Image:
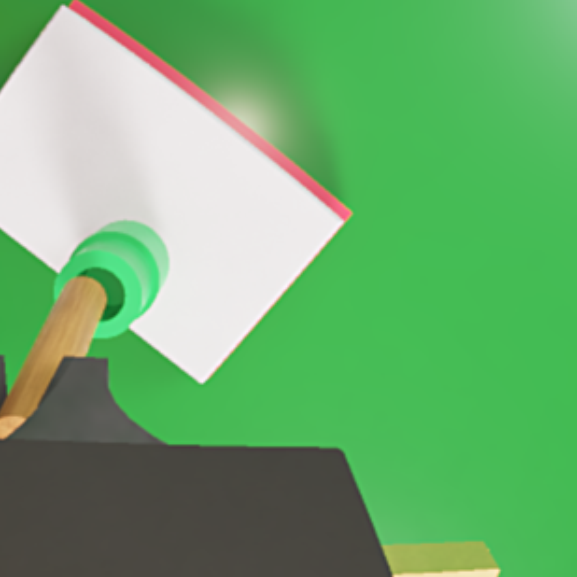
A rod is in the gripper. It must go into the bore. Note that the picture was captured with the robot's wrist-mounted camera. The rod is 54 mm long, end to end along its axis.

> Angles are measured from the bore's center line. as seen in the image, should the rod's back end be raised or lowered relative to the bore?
it should be raised.
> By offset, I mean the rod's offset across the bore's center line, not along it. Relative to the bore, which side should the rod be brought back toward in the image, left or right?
Right
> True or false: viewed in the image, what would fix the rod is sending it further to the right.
True
